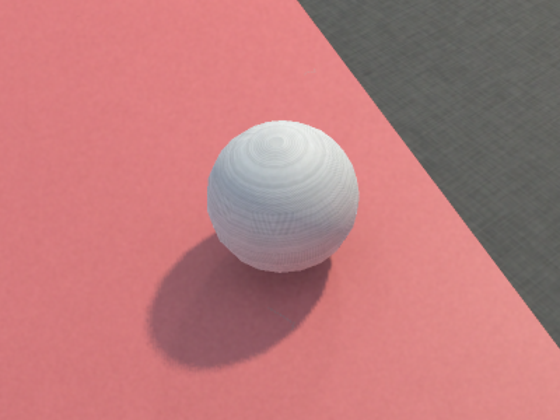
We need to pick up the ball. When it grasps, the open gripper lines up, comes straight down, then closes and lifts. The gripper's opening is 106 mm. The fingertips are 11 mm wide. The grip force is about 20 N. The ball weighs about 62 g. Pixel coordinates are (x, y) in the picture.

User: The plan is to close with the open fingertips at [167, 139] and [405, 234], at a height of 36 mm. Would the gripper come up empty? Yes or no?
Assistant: No
